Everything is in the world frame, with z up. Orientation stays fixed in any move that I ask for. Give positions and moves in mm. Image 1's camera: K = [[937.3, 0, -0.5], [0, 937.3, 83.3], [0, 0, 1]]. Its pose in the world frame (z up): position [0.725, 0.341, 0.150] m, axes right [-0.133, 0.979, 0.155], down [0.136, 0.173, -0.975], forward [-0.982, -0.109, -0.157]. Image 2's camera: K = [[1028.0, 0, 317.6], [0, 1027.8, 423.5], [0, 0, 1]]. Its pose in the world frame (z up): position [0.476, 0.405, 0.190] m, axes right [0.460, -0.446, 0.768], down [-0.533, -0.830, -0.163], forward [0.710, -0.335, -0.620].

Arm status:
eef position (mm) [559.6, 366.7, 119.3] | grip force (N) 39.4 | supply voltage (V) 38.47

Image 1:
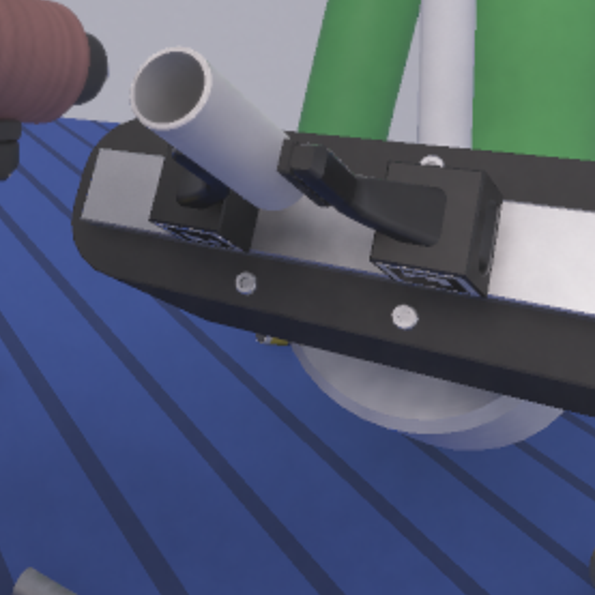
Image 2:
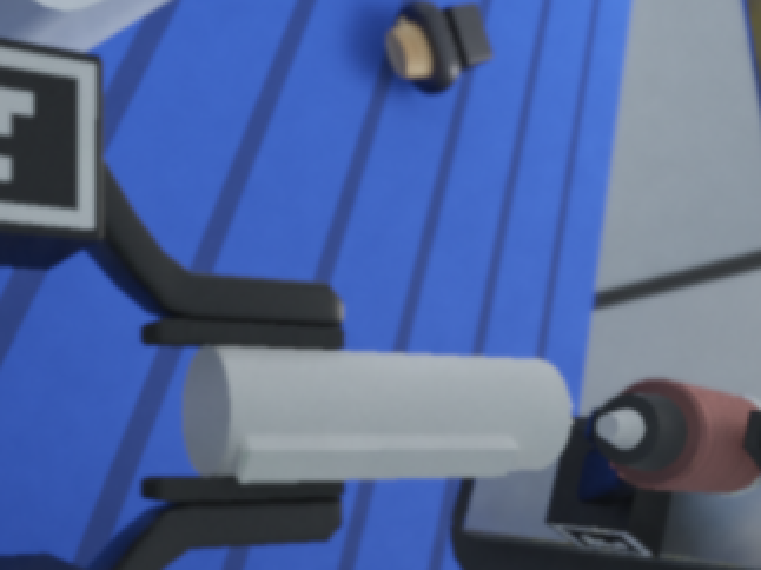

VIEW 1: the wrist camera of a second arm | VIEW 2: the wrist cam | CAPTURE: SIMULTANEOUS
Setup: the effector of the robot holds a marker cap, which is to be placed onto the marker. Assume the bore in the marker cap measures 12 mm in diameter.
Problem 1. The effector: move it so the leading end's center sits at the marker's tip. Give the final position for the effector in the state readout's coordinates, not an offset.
[572.7, 356.1, 121.4]
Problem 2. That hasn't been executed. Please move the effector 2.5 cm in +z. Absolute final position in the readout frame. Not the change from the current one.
[559.6, 366.7, 144.3]
